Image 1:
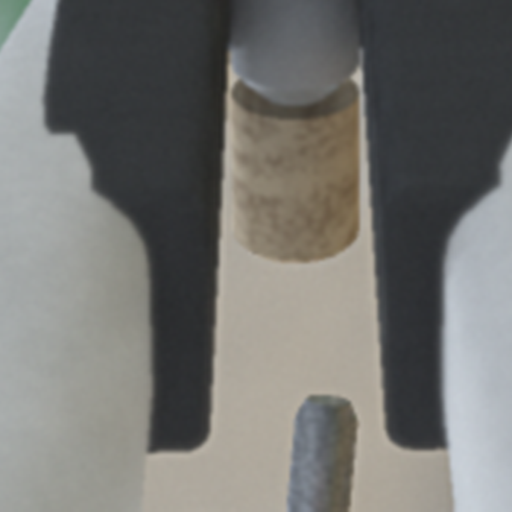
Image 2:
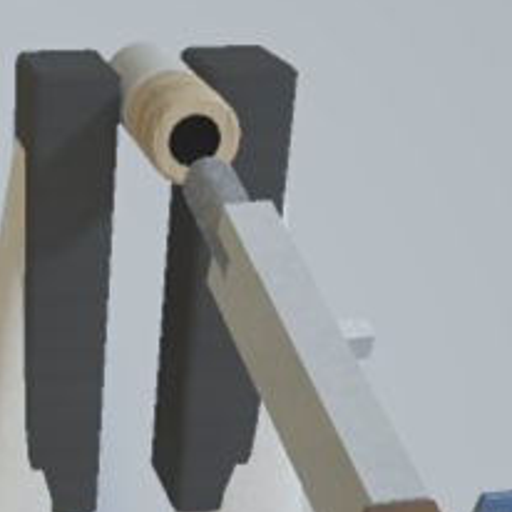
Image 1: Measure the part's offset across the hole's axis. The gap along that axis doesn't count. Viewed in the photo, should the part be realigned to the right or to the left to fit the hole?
Left
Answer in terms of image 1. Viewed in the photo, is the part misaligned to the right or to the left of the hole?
Right
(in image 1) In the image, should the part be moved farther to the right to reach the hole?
No
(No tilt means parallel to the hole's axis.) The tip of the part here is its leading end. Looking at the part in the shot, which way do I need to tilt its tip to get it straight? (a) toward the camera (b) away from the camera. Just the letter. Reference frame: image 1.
a
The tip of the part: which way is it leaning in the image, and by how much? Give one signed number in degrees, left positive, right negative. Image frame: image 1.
-6°
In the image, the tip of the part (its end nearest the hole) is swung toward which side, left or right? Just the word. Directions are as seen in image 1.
right
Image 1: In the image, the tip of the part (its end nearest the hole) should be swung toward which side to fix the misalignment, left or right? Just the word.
left
